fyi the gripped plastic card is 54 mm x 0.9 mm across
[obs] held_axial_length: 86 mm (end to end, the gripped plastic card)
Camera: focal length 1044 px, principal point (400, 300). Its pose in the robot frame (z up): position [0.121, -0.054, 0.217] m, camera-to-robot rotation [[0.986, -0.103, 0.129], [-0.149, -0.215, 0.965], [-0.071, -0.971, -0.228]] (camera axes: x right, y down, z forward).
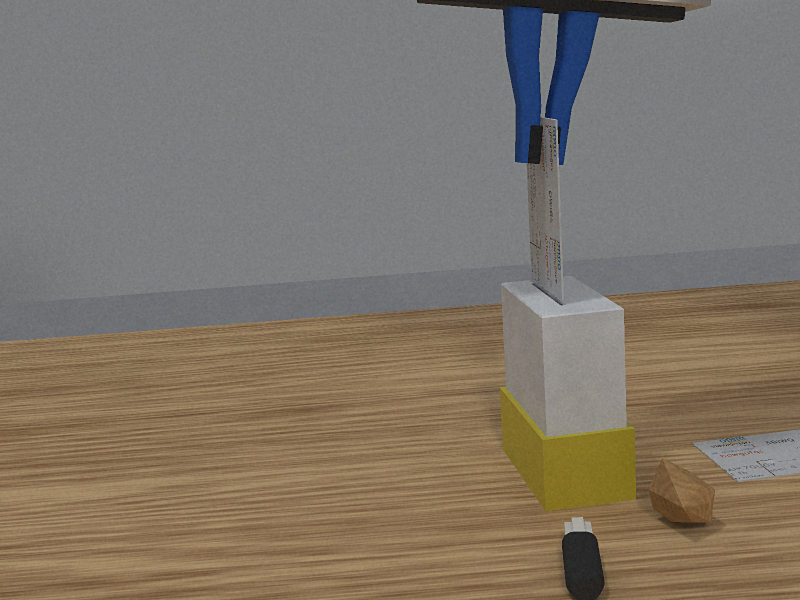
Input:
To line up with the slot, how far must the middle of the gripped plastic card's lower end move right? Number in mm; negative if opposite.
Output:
-0.1

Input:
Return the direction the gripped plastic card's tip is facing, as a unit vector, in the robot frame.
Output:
[0.00, 0.00, -1.00]

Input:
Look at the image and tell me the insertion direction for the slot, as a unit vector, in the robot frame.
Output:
[0.00, 0.00, -1.00]

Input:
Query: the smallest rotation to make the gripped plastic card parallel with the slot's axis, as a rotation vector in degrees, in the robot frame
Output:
[0, 0, 0]

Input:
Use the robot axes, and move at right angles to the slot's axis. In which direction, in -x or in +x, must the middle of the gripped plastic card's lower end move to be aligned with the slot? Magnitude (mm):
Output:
0.0 mm
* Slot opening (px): (546, 292)
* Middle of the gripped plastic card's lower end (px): (546, 289)
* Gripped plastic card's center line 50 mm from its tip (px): (543, 190)
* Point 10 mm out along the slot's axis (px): (546, 273)
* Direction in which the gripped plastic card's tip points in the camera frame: [0.07, 0.97, 0.23]
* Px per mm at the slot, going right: 2.0
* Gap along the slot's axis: 1.9 mm
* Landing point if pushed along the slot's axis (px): (547, 293)
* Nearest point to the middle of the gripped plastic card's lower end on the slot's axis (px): (546, 289)
